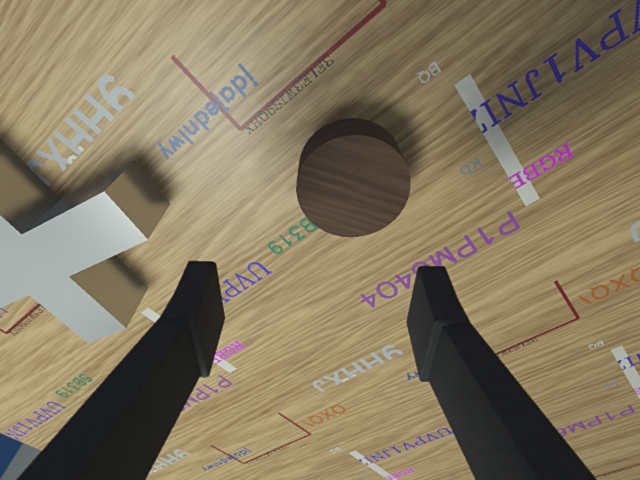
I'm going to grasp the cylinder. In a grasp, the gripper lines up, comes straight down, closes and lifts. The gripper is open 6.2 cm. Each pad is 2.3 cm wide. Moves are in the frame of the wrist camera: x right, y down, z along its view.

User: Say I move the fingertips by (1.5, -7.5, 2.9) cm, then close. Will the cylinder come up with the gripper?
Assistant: No.
